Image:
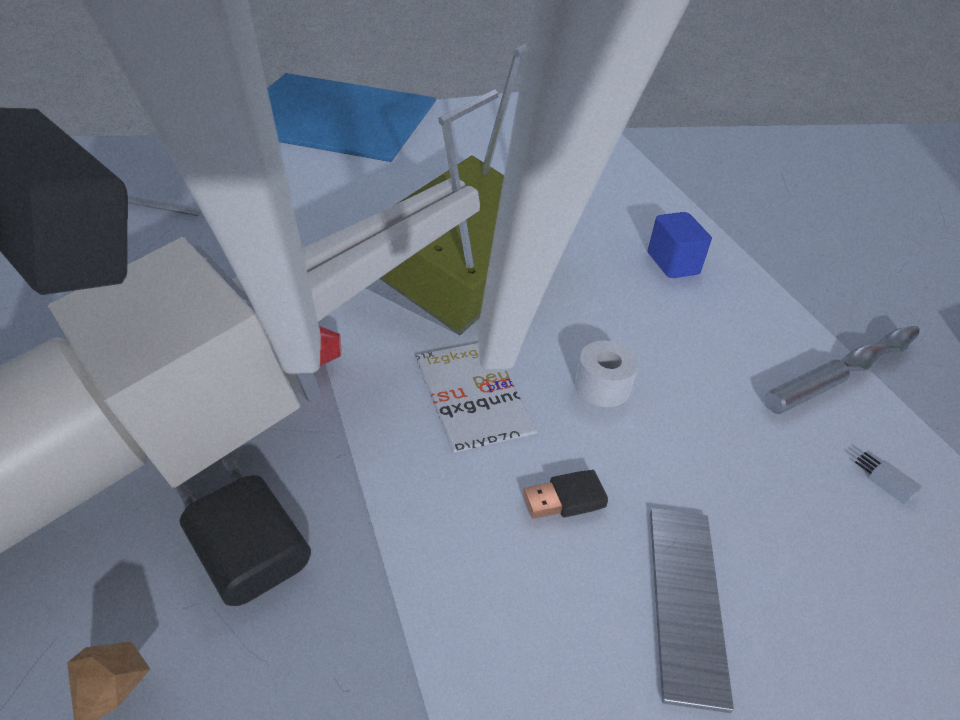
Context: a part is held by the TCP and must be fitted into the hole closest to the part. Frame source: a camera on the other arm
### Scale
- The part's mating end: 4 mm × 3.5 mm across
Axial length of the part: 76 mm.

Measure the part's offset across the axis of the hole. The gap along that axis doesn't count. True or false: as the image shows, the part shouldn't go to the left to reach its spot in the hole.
True
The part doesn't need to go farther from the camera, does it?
Yes, it does.
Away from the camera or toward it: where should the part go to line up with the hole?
Away from it
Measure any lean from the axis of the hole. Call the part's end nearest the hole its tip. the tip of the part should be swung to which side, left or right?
left
